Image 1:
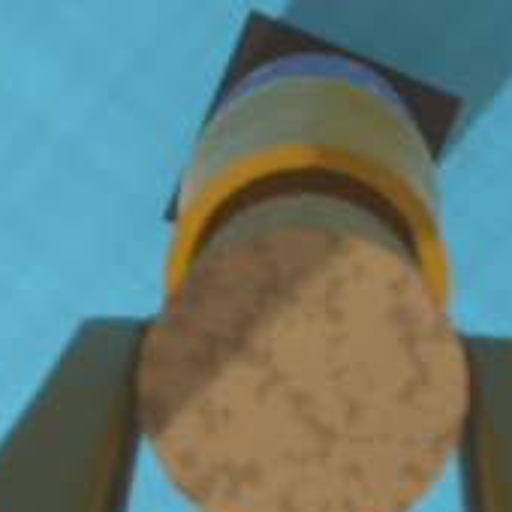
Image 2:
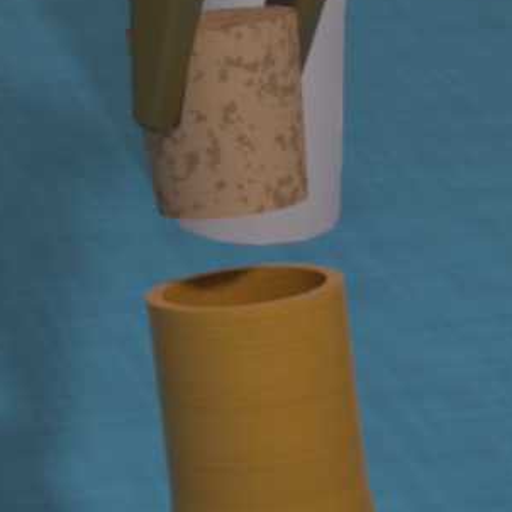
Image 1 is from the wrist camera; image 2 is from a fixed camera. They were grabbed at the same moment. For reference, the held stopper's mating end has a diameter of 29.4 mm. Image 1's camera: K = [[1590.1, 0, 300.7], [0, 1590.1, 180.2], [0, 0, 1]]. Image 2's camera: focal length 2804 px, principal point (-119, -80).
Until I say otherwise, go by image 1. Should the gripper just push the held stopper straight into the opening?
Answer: Yes. It's lined up and straight, so push it straight in.

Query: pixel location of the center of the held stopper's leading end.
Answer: (304, 311)

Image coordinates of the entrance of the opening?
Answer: (305, 285)

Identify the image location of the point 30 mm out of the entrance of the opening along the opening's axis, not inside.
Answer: (302, 343)

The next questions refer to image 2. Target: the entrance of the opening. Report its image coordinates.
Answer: (243, 286)

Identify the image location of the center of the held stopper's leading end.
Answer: (232, 203)

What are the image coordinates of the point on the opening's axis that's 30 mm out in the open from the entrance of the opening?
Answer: (223, 124)

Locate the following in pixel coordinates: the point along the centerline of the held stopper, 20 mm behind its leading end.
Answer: (219, 94)

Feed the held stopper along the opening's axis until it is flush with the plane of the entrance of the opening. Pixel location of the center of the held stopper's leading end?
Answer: (243, 286)

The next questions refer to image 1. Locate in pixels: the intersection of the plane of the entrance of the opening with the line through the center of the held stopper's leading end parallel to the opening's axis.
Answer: (305, 284)
